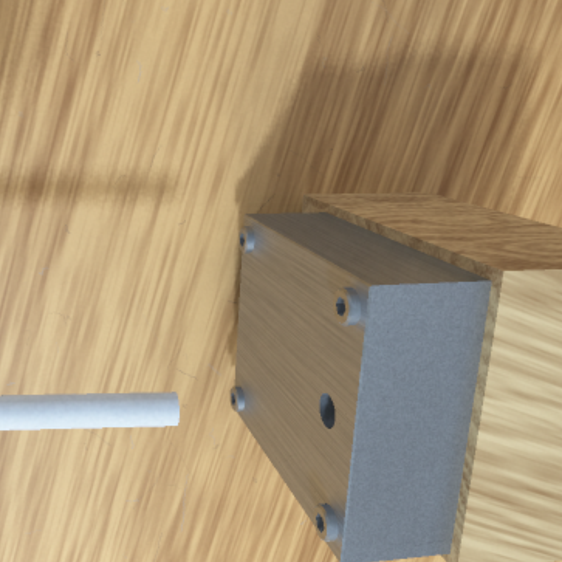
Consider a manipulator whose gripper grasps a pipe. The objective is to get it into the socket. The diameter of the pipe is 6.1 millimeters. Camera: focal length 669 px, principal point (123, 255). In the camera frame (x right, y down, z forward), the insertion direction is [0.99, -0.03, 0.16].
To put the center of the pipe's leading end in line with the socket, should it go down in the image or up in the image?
Down

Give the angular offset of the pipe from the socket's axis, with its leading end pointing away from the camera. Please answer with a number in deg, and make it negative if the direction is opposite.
-1.0

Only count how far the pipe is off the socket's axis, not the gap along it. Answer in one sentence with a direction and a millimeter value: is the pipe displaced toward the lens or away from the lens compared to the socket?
It is displaced 1.3 mm toward the lens.

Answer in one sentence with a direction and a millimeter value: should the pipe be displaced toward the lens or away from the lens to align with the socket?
It should be displaced 1.3 mm away from the lens.
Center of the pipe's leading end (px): (175, 408)
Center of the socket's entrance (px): (327, 410)
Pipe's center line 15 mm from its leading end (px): (95, 410)
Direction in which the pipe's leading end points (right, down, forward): [0.99, 0.01, 0.13]
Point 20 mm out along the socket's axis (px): (227, 417)
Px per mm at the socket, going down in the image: 5.3
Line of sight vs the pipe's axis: 78.2°
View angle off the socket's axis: 65.1°
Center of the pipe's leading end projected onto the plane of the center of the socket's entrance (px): (328, 398)
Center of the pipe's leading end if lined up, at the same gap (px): (175, 421)
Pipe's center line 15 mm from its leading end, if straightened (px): (95, 414)
